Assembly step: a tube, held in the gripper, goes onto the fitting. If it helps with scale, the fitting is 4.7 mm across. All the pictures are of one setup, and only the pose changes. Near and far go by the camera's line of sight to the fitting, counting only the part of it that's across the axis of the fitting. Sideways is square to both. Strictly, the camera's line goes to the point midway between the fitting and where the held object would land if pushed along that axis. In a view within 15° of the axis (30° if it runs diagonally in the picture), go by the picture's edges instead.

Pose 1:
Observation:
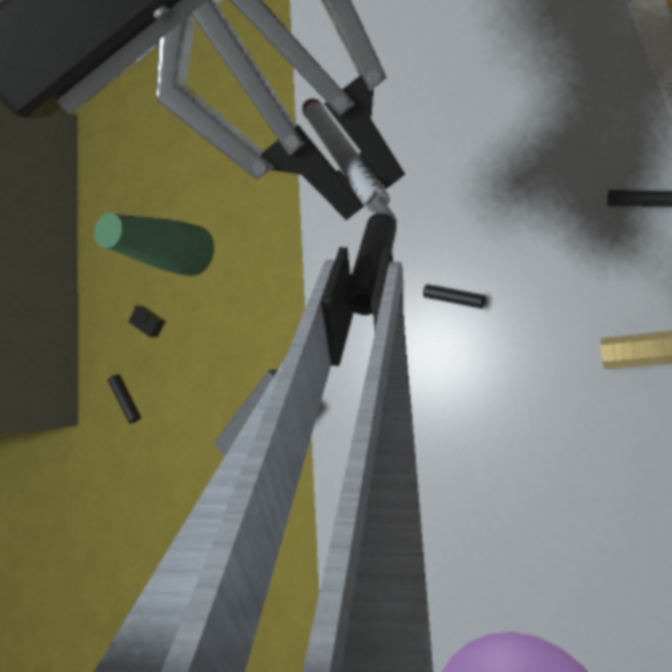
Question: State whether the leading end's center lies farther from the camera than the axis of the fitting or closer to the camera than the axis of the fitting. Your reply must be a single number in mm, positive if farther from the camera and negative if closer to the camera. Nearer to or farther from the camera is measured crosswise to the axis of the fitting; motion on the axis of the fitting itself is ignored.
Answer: -5.0
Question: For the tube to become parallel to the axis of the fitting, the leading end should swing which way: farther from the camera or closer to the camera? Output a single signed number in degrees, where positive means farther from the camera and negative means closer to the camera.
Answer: -16
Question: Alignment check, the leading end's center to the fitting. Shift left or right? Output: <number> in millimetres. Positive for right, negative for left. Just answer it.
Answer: 3.6
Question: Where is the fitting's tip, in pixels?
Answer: [392, 222]

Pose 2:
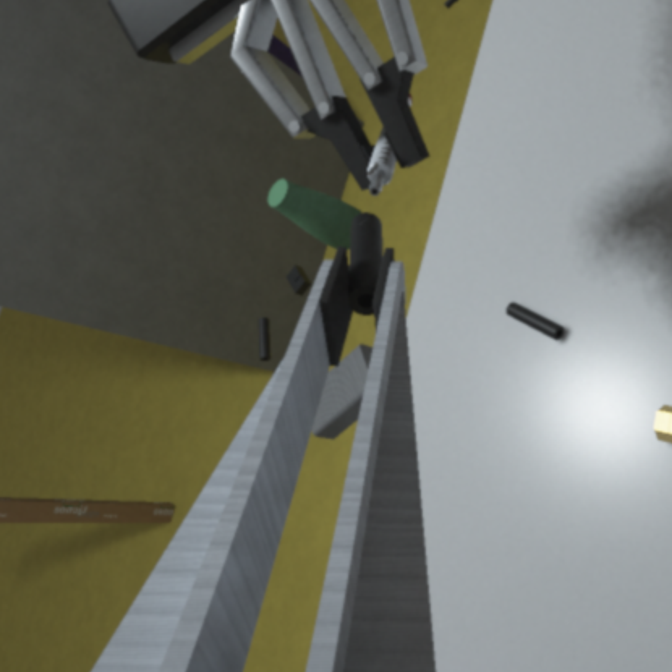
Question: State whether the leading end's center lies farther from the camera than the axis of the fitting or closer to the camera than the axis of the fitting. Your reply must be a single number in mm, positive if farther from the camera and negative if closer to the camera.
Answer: 2.0
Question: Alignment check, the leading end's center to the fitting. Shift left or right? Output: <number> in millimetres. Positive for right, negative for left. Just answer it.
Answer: -0.7
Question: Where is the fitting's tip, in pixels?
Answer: [374, 191]

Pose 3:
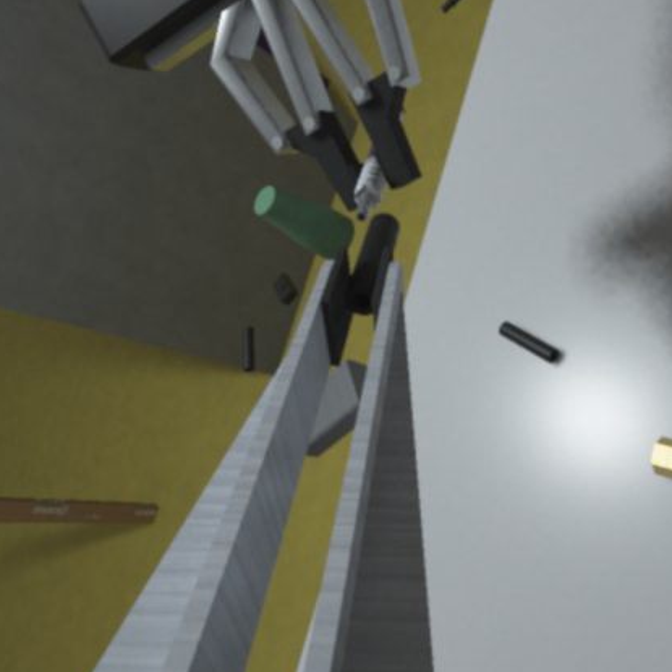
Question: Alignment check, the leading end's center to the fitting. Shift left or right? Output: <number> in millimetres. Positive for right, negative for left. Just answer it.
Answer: -8.3
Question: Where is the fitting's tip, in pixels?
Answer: [361, 217]

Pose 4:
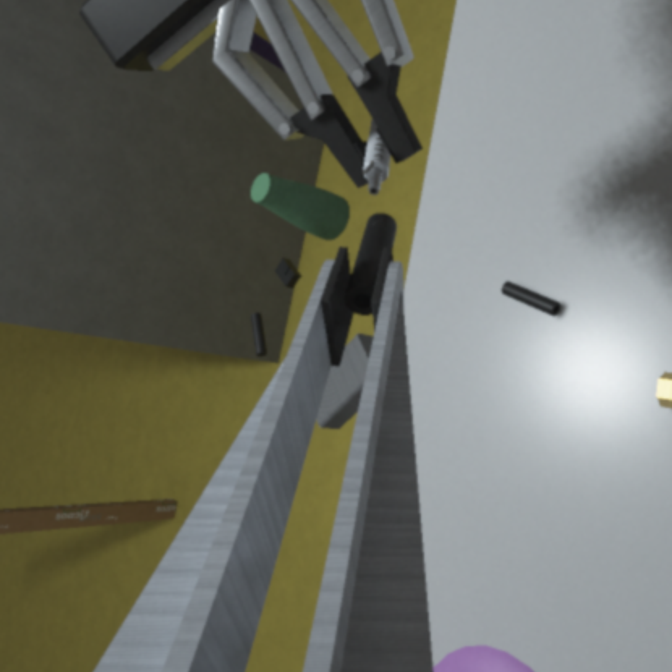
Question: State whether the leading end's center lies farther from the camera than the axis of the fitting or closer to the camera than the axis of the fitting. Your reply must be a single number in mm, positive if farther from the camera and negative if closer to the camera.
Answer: 0.7
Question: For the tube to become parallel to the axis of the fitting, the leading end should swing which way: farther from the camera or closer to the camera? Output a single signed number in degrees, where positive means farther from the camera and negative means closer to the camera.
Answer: -2
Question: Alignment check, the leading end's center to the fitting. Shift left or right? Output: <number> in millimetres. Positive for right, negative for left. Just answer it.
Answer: -4.0
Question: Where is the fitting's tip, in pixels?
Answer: [373, 191]

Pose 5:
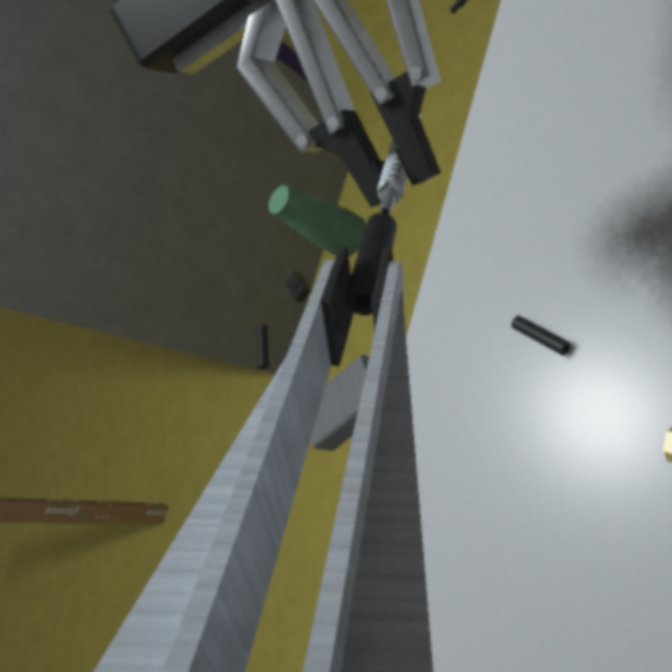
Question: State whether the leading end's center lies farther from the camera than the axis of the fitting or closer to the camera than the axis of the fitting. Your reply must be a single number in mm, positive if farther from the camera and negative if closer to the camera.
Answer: 0.0
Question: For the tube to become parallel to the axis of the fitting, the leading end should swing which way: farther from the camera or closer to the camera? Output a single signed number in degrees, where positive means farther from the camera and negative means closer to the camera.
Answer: 0
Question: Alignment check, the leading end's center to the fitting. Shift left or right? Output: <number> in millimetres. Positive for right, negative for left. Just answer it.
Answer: 0.0
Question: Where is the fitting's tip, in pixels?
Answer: [385, 211]

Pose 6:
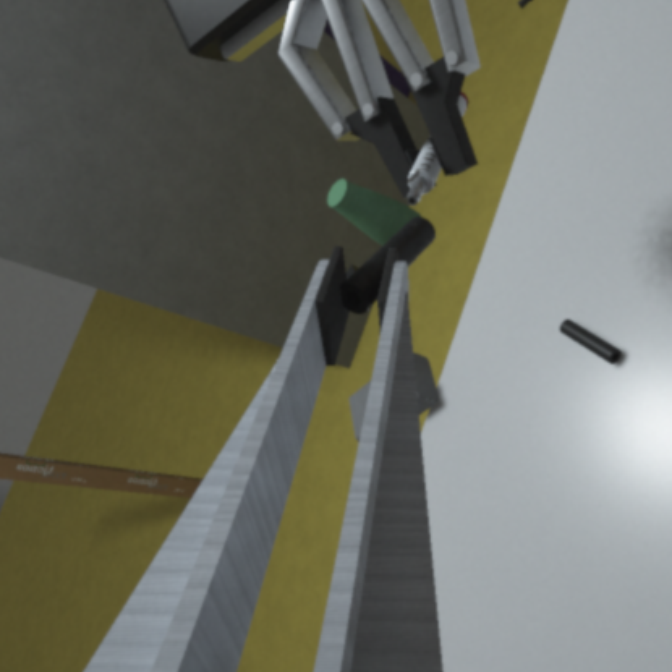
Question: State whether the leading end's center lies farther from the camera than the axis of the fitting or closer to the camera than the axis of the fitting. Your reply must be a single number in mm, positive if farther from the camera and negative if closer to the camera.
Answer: 4.1
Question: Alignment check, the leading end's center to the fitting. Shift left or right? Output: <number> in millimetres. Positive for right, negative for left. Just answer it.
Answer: -6.9
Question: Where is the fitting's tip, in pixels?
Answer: [412, 200]
